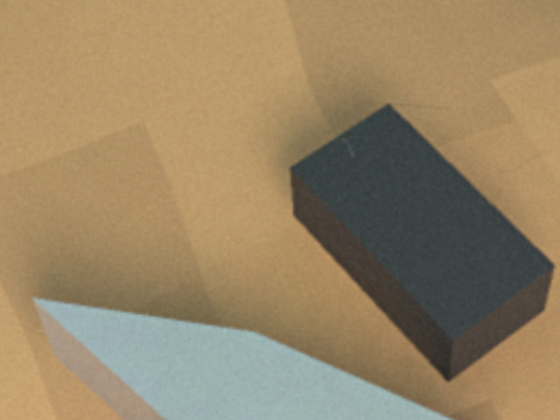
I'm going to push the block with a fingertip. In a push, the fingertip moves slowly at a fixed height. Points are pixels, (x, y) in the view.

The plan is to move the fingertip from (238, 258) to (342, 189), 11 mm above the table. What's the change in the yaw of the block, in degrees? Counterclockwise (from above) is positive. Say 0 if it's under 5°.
-19
